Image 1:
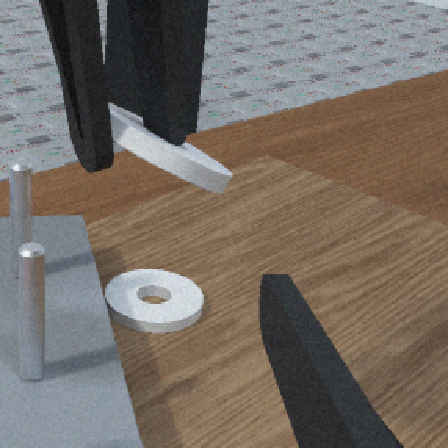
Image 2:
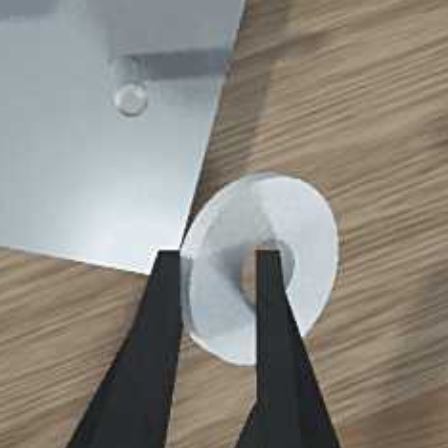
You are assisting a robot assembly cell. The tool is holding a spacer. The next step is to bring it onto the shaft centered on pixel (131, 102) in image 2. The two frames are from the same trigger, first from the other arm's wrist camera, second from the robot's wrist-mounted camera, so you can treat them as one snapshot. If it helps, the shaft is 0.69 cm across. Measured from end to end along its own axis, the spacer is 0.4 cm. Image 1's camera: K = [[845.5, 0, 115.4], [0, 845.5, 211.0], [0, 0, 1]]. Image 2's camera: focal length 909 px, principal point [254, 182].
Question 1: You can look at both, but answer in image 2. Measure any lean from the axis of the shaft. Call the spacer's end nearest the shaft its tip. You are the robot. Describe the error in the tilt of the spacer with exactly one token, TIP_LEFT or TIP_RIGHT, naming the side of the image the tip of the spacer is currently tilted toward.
TIP_LEFT

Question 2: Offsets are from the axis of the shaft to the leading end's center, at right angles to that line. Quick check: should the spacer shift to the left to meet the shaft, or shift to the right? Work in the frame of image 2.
It should shift to the left.

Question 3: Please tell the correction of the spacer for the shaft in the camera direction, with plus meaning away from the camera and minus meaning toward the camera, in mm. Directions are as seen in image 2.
-29.2 mm

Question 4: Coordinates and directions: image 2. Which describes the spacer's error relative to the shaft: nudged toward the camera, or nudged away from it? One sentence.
It's nudged away from the camera.
